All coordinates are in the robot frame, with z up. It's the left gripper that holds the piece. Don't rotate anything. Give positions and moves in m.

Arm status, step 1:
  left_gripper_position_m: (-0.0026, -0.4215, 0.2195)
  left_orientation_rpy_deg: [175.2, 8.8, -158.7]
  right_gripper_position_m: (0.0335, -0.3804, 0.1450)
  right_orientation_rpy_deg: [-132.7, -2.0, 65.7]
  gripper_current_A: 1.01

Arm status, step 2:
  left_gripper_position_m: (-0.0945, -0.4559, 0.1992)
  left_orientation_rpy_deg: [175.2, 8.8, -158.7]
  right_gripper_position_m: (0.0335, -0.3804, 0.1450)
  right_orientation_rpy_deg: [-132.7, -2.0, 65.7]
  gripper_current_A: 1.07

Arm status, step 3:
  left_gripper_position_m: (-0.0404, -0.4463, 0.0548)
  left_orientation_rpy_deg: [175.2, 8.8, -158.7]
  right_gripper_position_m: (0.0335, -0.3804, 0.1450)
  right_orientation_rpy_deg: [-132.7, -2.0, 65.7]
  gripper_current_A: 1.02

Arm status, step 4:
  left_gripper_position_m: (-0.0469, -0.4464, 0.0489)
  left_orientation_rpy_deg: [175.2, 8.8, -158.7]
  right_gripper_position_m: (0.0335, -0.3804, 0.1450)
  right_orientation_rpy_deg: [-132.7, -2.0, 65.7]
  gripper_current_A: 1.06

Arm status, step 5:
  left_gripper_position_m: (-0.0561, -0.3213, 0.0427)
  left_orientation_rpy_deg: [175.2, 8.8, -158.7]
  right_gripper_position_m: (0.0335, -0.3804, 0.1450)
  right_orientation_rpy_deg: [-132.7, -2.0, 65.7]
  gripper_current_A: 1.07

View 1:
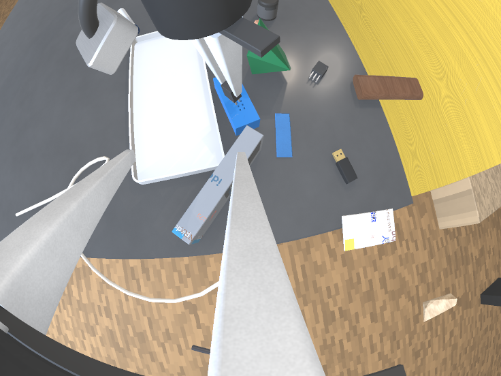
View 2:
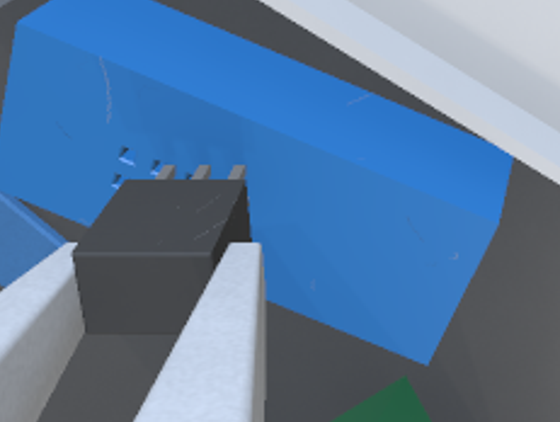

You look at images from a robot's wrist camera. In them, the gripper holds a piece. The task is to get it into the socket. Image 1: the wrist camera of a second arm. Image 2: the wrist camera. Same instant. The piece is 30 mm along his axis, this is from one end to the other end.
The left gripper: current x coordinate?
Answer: -0.0561 m

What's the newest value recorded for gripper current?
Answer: 1.07 A
